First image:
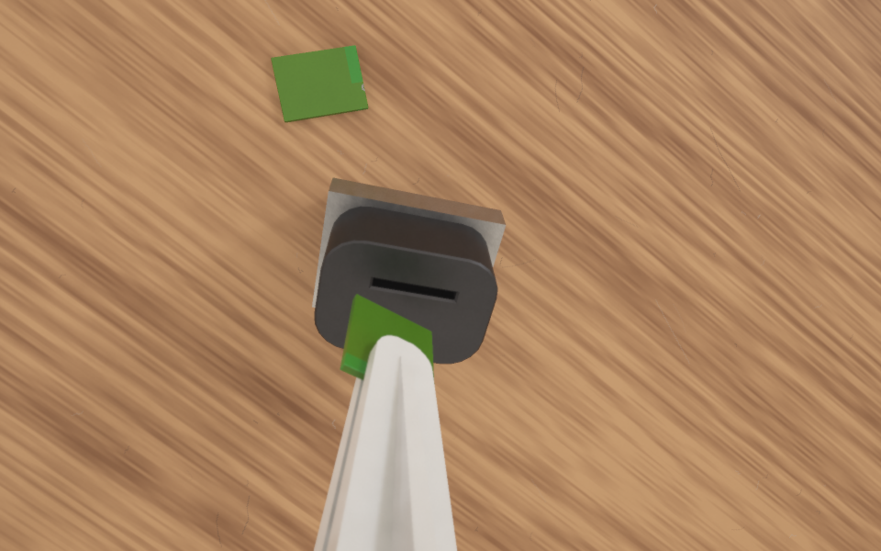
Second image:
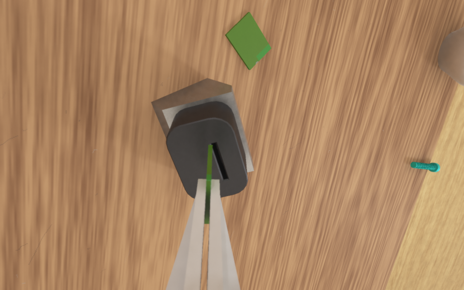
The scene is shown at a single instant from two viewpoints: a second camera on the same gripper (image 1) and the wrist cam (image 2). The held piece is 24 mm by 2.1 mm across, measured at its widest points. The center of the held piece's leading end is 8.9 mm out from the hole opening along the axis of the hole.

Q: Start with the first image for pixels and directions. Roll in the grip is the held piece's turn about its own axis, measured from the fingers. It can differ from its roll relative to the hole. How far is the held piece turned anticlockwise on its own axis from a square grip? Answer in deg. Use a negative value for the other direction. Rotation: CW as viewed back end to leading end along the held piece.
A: 0
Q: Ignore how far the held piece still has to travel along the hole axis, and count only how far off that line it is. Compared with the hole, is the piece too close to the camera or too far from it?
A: Too far
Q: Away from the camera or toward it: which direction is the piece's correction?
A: Toward the camera.
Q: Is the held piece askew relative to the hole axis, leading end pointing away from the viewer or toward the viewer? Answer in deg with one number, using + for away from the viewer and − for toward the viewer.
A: +2
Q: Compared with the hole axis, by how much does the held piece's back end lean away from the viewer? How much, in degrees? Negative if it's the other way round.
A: -2
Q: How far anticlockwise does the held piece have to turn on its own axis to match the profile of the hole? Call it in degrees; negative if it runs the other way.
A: +19
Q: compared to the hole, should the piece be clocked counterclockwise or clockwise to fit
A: counterclockwise
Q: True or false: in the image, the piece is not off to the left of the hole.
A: False
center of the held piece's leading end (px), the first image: (393, 315)
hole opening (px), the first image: (414, 290)
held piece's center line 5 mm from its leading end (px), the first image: (392, 325)
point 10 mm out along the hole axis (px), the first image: (414, 309)
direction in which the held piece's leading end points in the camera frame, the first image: [-0.04, -0.46, 0.89]
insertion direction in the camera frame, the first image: [-0.05, -0.50, 0.87]
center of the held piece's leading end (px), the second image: (209, 164)
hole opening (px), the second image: (219, 162)
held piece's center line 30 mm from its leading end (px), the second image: (207, 200)
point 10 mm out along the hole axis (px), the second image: (219, 172)
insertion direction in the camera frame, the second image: [-0.01, -0.48, 0.88]
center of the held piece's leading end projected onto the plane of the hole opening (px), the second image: (210, 156)
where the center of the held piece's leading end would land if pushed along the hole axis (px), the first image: (393, 298)
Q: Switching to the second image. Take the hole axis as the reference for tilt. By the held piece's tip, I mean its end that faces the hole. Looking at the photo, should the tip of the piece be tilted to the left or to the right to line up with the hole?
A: To the right.
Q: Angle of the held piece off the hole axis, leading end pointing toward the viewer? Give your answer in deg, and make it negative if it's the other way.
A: -1
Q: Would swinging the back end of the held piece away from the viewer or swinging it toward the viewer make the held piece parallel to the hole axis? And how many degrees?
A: away, 1°
